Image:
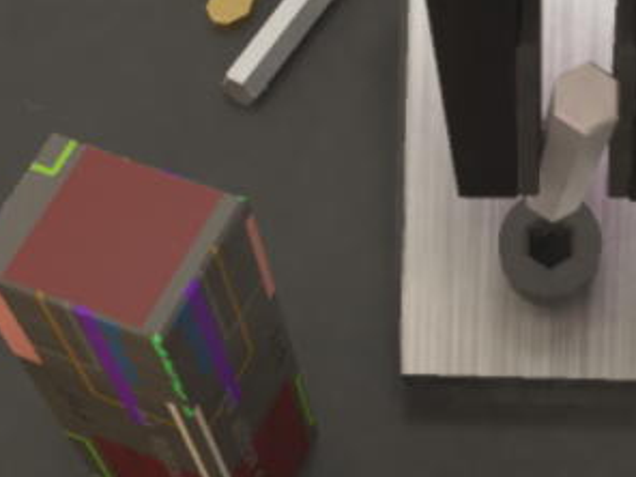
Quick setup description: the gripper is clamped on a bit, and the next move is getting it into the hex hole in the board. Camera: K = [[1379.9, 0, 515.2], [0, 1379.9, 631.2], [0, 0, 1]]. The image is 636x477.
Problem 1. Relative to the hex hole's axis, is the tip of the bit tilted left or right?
left
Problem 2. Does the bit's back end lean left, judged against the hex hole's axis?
no
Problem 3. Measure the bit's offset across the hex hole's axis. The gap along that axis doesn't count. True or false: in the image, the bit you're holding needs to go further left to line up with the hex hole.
True
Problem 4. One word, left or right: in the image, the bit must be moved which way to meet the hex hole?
left
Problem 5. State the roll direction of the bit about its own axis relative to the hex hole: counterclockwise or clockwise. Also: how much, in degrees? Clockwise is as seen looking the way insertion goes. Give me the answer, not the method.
0 degrees
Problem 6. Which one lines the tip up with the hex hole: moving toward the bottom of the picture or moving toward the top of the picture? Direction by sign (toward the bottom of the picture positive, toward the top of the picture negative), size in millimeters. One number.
-2
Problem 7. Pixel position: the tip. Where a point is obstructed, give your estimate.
(552, 193)
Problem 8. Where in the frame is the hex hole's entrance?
(550, 242)
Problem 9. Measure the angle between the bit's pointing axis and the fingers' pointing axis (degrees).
32 degrees
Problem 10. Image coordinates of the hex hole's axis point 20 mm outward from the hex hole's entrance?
(548, 209)
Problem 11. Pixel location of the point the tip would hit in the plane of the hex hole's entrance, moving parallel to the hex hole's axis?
(554, 253)
